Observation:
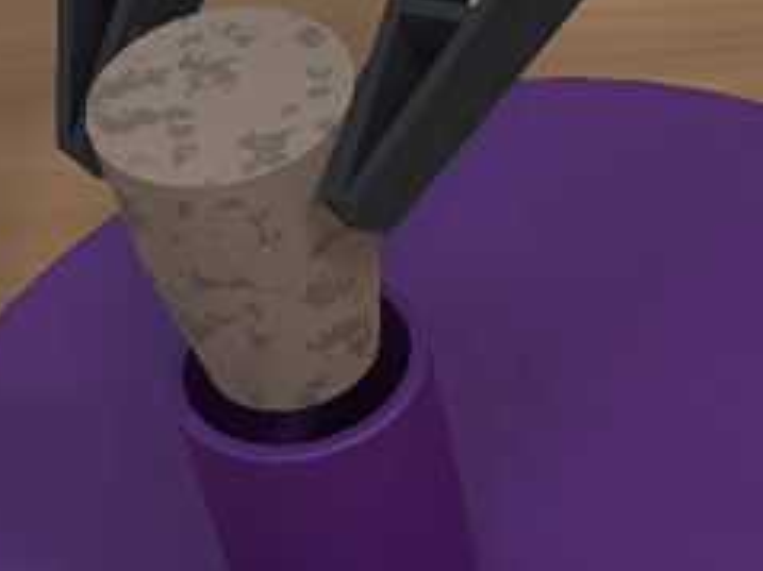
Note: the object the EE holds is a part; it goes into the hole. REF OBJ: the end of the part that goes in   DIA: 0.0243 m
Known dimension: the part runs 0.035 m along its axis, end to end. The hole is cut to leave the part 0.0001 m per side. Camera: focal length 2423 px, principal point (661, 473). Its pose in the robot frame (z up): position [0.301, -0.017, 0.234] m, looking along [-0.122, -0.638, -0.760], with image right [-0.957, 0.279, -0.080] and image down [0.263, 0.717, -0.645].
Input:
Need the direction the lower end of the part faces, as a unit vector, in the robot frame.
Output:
[0.00, 0.00, -1.00]

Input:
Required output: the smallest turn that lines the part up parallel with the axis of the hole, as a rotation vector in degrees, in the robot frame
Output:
[0, 0, 0]

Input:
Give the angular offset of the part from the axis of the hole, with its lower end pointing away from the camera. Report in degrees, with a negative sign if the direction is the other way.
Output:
0

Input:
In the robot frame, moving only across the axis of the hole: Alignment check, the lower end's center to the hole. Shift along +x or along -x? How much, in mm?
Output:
0.0 mm

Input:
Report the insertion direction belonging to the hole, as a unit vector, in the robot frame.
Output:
[0.00, 0.00, -1.00]

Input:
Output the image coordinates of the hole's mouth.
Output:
(296, 358)

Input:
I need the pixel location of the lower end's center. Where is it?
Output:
(293, 345)

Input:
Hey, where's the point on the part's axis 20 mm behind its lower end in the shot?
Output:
(253, 207)

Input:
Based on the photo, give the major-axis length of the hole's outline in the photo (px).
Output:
232

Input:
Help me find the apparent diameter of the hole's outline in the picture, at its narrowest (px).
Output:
163

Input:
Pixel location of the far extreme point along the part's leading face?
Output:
(276, 286)

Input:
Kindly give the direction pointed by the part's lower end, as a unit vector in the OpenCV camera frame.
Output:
[0.08, 0.65, 0.76]

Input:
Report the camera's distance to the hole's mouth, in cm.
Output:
26.1 cm

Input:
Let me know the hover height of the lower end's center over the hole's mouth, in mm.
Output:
2.1

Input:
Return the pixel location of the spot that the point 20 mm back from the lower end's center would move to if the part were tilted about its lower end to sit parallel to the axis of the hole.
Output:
(253, 207)

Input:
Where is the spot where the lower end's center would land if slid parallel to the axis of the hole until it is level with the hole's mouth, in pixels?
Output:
(297, 358)

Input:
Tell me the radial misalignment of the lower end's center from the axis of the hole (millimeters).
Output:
0.0
